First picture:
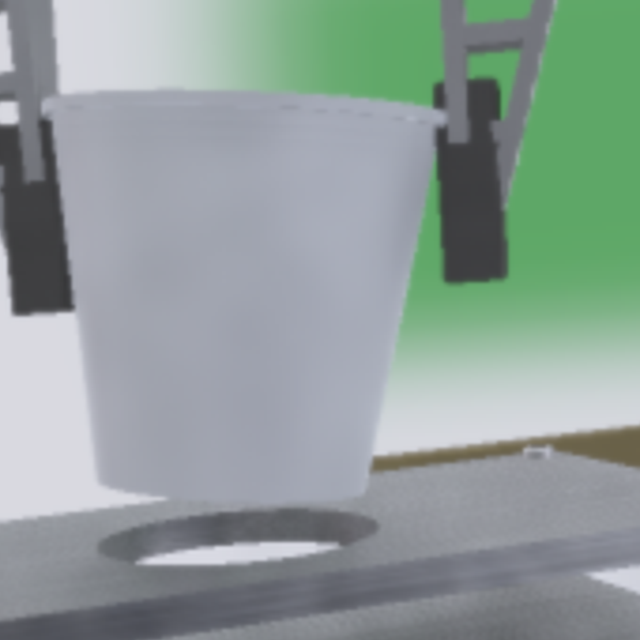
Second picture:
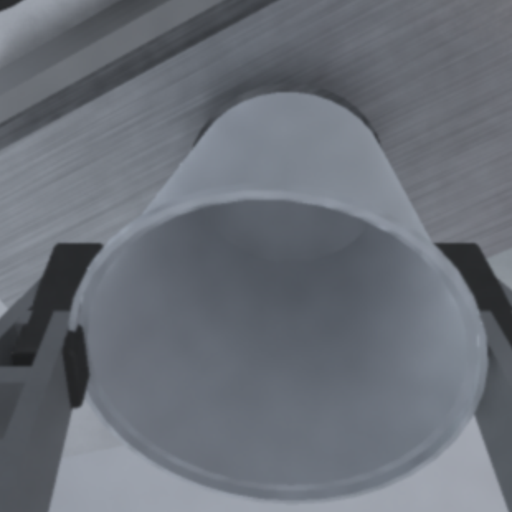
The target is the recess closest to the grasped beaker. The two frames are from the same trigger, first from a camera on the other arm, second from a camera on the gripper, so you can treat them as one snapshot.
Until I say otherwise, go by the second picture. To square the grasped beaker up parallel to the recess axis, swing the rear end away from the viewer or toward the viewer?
Toward
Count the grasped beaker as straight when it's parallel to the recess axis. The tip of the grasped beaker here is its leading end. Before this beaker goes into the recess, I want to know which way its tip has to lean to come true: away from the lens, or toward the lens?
Away from the lens
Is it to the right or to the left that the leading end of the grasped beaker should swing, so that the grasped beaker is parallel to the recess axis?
Left
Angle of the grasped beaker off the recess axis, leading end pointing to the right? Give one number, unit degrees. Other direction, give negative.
7
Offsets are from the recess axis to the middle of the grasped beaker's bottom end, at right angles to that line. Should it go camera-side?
No.
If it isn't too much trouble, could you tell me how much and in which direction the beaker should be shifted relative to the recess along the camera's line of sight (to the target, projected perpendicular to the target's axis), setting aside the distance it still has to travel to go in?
2.8 mm away from the camera
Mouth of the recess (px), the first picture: (236, 535)
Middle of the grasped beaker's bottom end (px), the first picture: (230, 485)
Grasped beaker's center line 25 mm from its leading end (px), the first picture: (237, 327)
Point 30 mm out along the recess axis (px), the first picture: (222, 349)
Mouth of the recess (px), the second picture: (285, 178)
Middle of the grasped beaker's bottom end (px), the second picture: (288, 183)
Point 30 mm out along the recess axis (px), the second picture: (296, 244)
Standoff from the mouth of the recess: 8.7 mm
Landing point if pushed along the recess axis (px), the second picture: (285, 167)
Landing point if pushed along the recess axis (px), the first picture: (234, 538)
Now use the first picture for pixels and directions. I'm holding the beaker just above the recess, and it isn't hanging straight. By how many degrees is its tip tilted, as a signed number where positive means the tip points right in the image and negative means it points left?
-7°
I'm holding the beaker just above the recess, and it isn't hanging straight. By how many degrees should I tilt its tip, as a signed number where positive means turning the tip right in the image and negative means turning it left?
7°
